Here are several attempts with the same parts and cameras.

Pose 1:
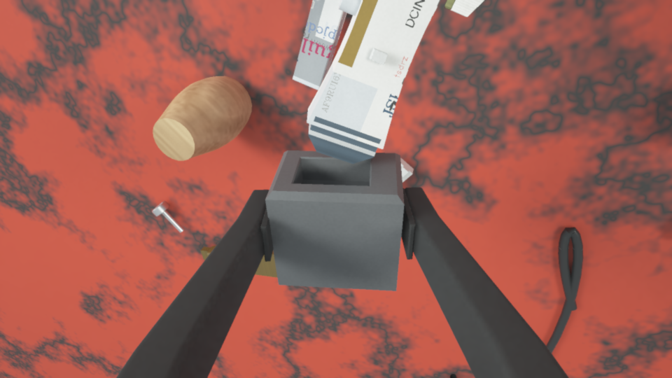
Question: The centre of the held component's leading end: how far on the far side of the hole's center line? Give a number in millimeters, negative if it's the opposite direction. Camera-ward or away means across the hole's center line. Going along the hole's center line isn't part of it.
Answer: 5.1
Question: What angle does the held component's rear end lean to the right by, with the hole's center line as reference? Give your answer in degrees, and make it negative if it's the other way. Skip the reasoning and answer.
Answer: 22
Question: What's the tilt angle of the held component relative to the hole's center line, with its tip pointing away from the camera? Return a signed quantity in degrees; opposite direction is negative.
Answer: -6
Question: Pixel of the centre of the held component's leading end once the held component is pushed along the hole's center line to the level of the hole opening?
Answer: (334, 162)
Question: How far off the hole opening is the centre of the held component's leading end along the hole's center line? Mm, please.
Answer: 4.1 mm

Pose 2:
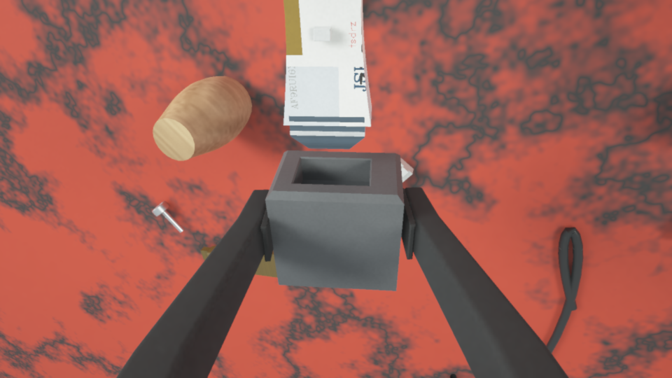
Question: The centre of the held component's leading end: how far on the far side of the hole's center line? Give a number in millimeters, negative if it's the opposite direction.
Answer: 0.1
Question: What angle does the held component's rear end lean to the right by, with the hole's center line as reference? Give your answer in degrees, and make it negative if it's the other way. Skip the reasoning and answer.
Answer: 0
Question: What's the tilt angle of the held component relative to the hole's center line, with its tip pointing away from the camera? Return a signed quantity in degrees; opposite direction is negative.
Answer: 0
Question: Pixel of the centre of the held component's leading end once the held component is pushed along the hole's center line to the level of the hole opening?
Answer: (331, 170)
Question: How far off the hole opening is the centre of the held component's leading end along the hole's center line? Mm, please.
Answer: 10.9 mm

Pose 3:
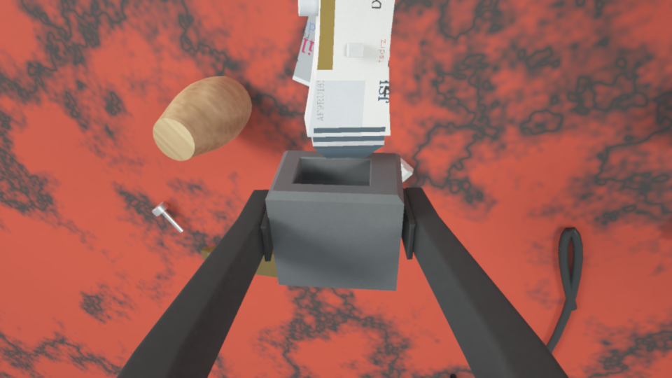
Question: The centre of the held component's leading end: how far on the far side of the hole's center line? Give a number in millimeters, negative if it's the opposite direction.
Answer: 3.2
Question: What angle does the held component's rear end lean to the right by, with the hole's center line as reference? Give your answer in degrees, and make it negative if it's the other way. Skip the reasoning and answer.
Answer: 4
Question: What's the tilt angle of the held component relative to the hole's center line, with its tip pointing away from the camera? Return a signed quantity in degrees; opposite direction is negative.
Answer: -1
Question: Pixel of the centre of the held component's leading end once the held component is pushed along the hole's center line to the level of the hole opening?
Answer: (344, 165)
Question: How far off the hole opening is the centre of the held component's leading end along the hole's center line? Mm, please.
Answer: 5.5 mm

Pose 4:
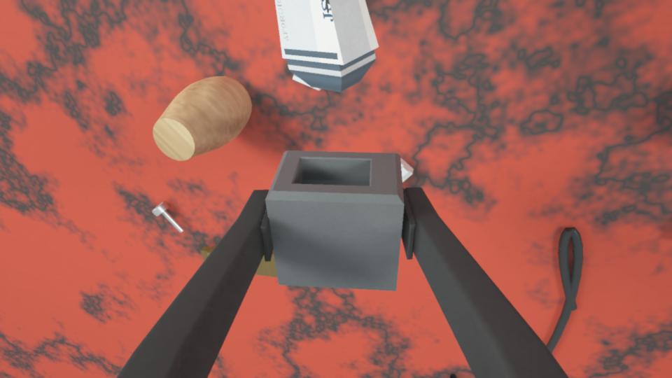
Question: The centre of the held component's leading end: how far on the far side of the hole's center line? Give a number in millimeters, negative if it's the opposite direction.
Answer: 1.4
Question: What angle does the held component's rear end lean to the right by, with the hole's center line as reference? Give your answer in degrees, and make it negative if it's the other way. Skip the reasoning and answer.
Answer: -10
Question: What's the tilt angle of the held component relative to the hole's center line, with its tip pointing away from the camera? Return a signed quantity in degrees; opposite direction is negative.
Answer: -1
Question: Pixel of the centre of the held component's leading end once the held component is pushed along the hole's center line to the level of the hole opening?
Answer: (337, 168)
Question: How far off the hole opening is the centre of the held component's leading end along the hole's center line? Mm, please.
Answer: 30.7 mm

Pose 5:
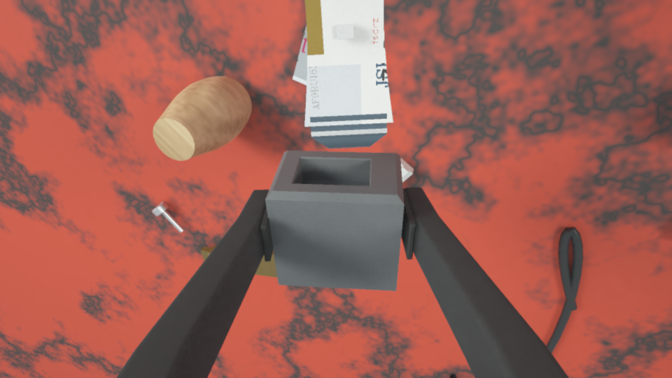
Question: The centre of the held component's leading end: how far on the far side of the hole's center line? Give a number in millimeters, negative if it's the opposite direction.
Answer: -0.6
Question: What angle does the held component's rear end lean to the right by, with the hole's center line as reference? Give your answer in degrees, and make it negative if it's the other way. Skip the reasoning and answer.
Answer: -1
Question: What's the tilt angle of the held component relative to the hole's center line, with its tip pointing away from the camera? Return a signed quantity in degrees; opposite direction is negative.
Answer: 0
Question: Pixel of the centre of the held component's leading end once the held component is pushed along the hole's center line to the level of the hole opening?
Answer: (349, 171)
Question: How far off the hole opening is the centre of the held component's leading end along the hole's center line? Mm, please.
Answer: 11.6 mm

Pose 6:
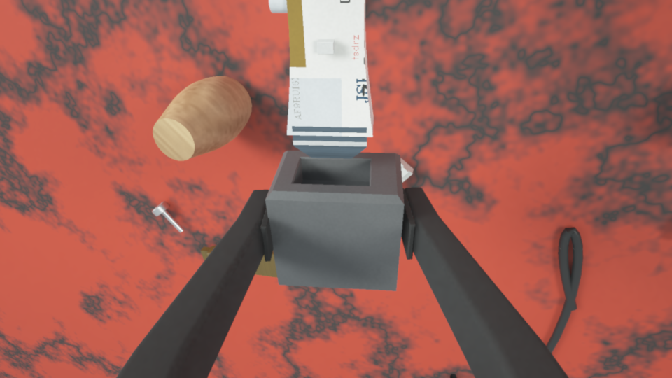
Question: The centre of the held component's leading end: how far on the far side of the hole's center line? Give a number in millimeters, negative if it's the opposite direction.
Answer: 0.0
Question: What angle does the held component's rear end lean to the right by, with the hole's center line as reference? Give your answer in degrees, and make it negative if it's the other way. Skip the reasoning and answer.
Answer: 0
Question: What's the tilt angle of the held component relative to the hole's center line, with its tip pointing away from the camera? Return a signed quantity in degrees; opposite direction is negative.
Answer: 0
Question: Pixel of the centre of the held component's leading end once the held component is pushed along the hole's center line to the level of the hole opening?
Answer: (333, 170)
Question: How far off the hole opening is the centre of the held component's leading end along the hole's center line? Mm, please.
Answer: 7.5 mm

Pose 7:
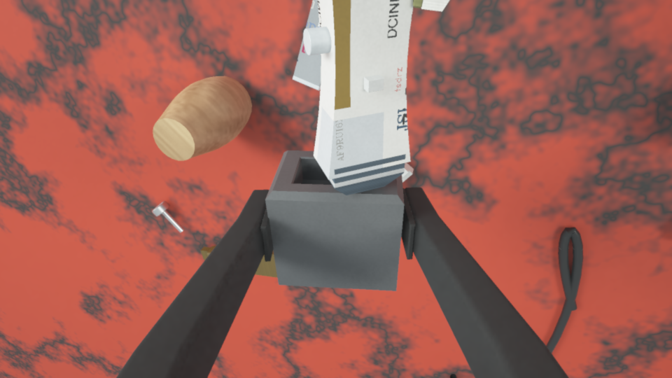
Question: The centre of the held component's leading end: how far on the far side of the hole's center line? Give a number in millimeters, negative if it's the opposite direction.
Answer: -9.7
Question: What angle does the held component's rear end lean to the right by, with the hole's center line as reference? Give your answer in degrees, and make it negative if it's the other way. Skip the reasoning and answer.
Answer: 0
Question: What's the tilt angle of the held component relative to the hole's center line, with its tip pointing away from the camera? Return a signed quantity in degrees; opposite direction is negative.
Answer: 1
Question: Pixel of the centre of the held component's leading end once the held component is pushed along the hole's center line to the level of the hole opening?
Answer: (360, 185)
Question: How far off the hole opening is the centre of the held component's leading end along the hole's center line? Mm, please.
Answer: 0.7 mm

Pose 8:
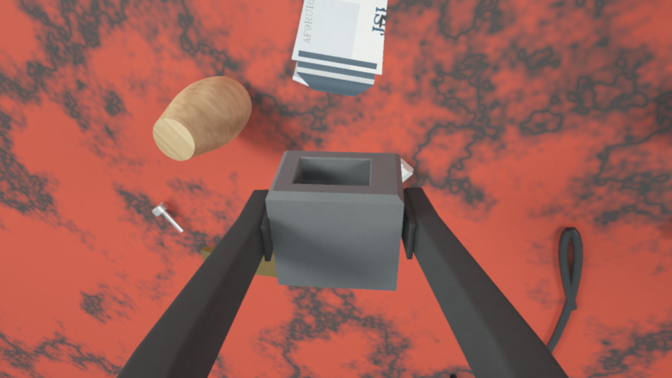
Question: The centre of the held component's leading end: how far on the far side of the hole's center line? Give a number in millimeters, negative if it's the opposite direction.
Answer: 6.2
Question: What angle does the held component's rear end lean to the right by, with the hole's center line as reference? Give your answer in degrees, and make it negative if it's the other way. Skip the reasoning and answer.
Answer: 9
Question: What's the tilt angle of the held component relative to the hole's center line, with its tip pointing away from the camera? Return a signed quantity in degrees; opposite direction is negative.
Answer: 3
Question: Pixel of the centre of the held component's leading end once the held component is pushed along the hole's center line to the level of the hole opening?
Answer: (336, 161)
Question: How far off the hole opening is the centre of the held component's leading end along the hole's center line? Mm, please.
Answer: 27.7 mm
